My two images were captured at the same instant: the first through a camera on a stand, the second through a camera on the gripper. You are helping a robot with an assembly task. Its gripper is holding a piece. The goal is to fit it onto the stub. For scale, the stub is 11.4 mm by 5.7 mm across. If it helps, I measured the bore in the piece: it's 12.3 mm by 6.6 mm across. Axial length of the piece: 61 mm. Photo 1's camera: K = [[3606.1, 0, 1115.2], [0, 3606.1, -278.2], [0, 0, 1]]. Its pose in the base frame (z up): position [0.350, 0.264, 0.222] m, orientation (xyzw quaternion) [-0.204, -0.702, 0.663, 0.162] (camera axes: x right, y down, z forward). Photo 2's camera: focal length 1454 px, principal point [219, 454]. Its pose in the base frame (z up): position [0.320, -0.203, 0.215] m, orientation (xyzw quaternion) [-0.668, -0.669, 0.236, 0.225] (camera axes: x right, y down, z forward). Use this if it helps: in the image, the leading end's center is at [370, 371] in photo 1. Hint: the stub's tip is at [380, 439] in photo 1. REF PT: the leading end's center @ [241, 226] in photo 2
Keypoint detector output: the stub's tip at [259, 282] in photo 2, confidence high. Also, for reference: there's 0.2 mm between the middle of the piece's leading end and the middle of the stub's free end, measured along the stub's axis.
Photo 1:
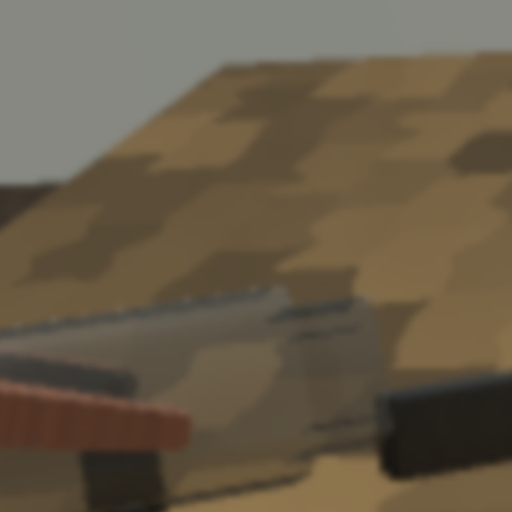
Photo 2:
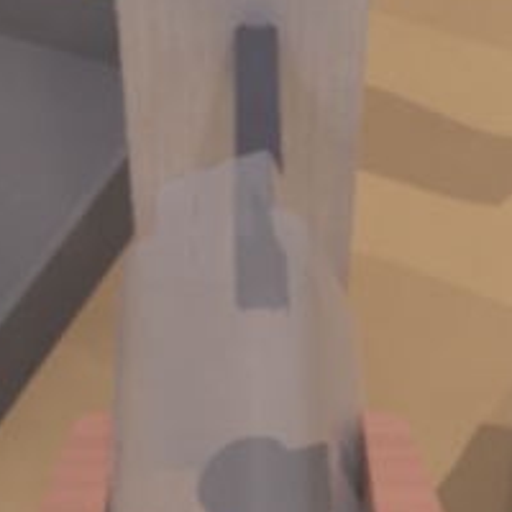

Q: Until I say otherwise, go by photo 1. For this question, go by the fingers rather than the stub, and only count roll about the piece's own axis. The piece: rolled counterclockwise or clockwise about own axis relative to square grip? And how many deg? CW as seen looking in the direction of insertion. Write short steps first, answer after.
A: Across its leading end, its midline runs from [358, 303] to [382, 441]
Square in the fingers, that would run from [366, 302] to [374, 440]
So it's rolled about 21° counterclockwise
=> Counterclockwise, 21°

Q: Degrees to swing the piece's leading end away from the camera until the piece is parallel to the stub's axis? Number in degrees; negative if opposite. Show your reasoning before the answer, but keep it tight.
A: If it were straight, the piece would be seen about 73° from end-on
It's seen about 73° from end-on
Its rear end leans 73 - 73 = 0°
=> 0

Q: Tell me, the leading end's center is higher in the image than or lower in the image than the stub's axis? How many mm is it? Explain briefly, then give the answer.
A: Leading end at [370, 371], stub at [380, 439]
Gap along the axis ≈ 0.2 mm
Pushed straight on, it lands at [371, 371]
Its miss has a component of 67.8 px up in the image
Scale that way ≈ 7.52 px/mm
Offset = 67.8 / 7.52 = 9.0 mm
=> Higher, 9.0 mm

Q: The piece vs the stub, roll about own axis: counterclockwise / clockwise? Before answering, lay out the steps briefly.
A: Across its leading end, its midline runs from [358, 303] to [382, 441]
Matched to the stub, that would run from [366, 302] to [374, 440]
So it's rolled about 21° counterclockwise
=> Counterclockwise
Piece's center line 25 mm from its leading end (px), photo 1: [185, 402]
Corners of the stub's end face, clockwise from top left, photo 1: [372, 397], [383, 404], [387, 481], [376, 473]
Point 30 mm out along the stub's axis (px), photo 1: [157, 478]
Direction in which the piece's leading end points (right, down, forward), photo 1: [0.86, -0.07, 0.50]
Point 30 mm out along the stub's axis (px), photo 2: [263, 492]
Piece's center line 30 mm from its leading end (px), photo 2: [244, 440]
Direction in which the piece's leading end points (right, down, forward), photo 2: [0.00, -0.79, 0.62]
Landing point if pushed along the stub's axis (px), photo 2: [241, 225]

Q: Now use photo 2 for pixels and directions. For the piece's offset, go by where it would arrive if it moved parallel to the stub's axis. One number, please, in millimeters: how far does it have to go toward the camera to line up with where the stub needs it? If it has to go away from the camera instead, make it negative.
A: -8.8 mm

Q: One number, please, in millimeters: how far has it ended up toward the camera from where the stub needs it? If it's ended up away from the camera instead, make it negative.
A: +8.8 mm

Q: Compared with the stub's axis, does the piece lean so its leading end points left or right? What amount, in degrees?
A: 0°
